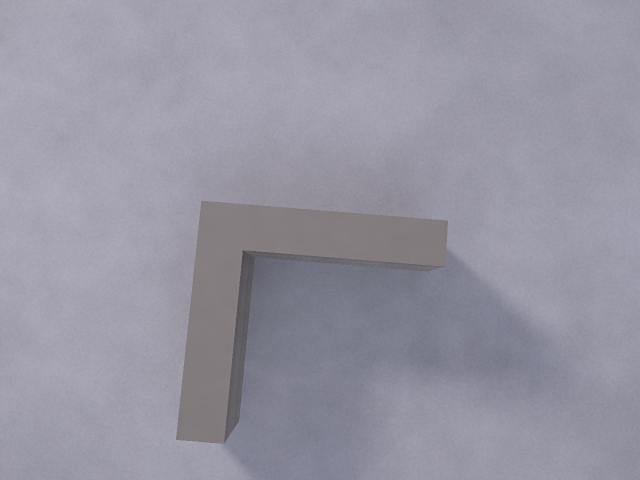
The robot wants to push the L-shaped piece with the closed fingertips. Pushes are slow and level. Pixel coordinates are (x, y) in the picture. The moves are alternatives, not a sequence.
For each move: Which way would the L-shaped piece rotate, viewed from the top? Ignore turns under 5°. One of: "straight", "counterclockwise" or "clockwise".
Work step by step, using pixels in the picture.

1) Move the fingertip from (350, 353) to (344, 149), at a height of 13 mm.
Center of mass: (278, 281)
Looking along the push, its line passes 24 mm right of the center of mass.
Pushing on the right turns it counterclockwise.
Answer: counterclockwise

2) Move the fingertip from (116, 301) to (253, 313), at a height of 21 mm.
Center of mass: (278, 281)
Looking along the push, its line passes 11 mm right of the center of mass.
Pushing on the right turns it counterclockwise.
Answer: counterclockwise

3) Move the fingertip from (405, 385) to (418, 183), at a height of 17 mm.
Center of mass: (278, 281)
Looking along the push, its line passes 44 mm right of the center of mass.
Pushing on the right turns it counterclockwise.
Answer: counterclockwise

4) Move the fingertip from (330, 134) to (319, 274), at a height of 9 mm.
Center of mass: (278, 281)
Looking along the push, its line passes 13 mm left of the center of mass.
Pushing on the left turns it clockwise.
Answer: clockwise

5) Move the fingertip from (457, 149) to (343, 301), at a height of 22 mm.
Center of mass: (278, 281)
Looking along the push, its line passes 21 mm left of the center of mass.
Pushing on the left turns it clockwise.
Answer: clockwise
